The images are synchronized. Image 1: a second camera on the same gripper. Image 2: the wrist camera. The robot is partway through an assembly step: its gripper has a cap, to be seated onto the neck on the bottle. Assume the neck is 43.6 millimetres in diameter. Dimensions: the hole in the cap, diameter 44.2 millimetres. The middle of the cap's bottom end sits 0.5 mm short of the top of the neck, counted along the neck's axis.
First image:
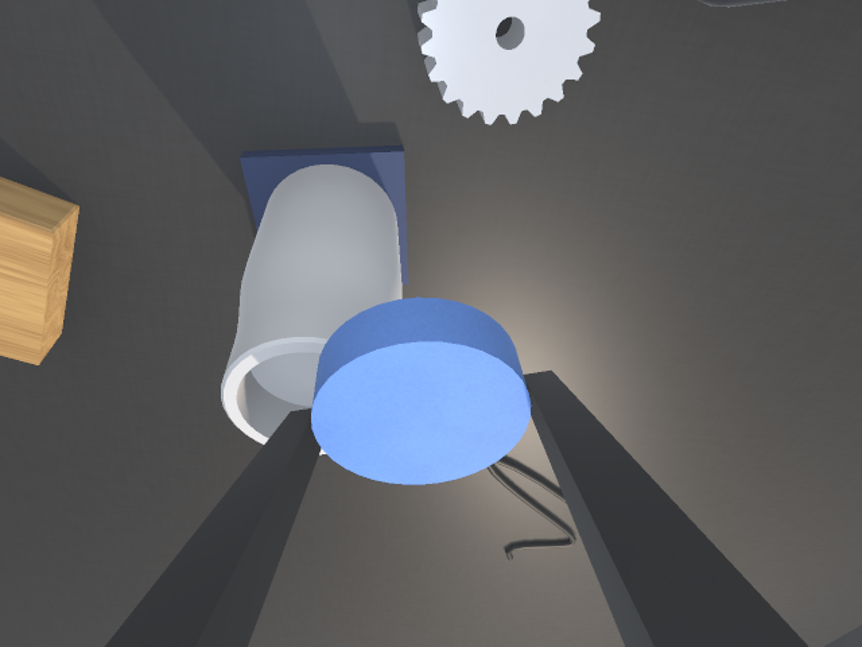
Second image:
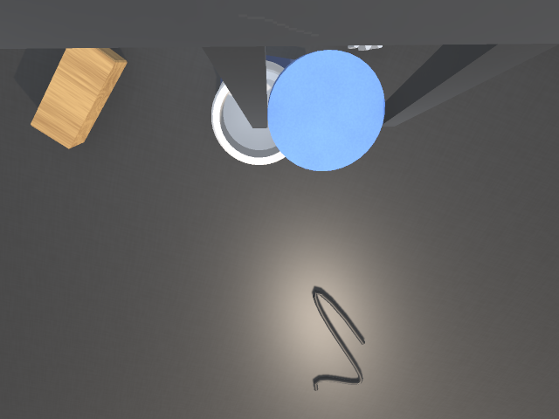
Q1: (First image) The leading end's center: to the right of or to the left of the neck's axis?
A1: Right
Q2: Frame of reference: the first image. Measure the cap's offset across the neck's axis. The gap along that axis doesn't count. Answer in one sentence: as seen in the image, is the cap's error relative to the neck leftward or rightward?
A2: Its error is rightward.
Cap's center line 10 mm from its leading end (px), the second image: (324, 113)
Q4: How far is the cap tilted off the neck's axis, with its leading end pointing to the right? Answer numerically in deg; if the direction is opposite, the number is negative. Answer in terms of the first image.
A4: 1
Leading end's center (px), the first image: (418, 376)
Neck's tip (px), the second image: (258, 119)
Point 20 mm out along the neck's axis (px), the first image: (301, 472)
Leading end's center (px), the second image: (321, 110)
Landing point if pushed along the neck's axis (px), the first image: (418, 374)
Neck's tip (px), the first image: (310, 404)
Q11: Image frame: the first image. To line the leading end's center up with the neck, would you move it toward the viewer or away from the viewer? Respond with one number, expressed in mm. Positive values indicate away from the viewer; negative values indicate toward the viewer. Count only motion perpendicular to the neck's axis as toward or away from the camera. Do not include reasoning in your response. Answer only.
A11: 10.8
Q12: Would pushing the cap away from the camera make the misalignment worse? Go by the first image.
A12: No
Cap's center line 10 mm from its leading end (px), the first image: (420, 407)
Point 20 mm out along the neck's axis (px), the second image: (258, 127)
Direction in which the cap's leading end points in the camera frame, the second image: [-0.01, -0.41, 0.91]
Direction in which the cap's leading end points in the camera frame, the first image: [-0.06, -0.64, 0.76]
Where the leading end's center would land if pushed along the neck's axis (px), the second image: (320, 110)
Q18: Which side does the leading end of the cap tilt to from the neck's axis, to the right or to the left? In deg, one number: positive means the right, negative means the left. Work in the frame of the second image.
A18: 1
